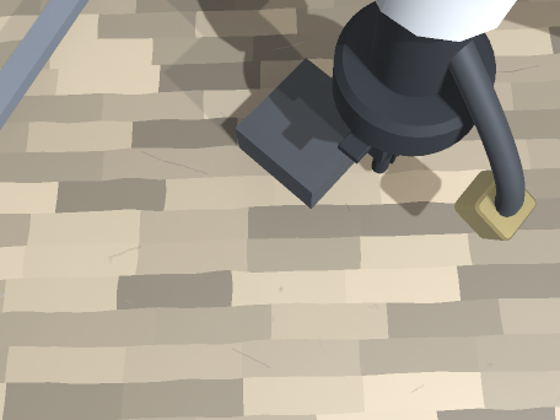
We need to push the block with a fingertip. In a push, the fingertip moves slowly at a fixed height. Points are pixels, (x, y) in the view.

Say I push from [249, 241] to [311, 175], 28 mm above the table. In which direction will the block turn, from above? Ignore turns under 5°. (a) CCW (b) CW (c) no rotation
a
